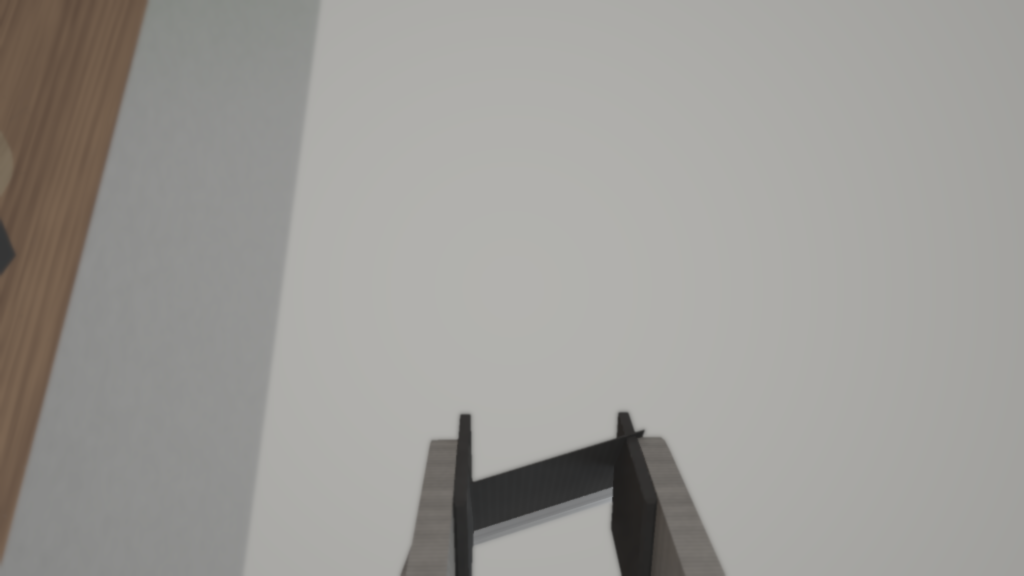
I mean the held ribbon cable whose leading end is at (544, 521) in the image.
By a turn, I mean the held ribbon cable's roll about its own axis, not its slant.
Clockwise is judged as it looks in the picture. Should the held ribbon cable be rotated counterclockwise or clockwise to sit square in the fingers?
Clockwise
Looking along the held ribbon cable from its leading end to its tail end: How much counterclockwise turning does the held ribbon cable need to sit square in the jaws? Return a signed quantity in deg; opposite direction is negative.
17
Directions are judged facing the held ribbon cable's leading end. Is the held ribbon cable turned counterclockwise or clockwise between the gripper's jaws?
Clockwise
